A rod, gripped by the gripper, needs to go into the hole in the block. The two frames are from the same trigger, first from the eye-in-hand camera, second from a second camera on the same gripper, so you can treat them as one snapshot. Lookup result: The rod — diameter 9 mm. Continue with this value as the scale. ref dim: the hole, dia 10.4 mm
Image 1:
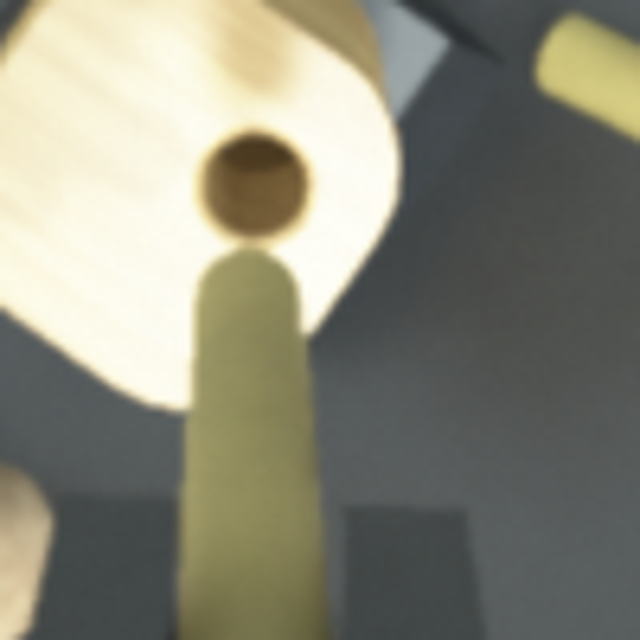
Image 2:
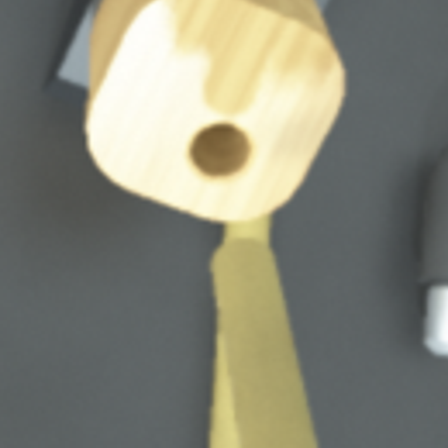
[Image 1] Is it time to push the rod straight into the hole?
Yes. It's lined up and straight, so slide it straight in.
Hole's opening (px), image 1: (254, 188)
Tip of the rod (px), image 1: (247, 301)
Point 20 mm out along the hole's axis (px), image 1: (250, 253)
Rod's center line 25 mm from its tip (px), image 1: (249, 416)
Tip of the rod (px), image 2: (243, 263)
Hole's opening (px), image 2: (220, 152)
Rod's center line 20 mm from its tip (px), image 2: (259, 352)
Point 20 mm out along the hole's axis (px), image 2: (231, 214)
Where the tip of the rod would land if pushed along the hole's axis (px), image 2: (223, 152)
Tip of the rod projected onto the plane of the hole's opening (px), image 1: (254, 184)
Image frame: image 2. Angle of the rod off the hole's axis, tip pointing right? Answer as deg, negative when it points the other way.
0
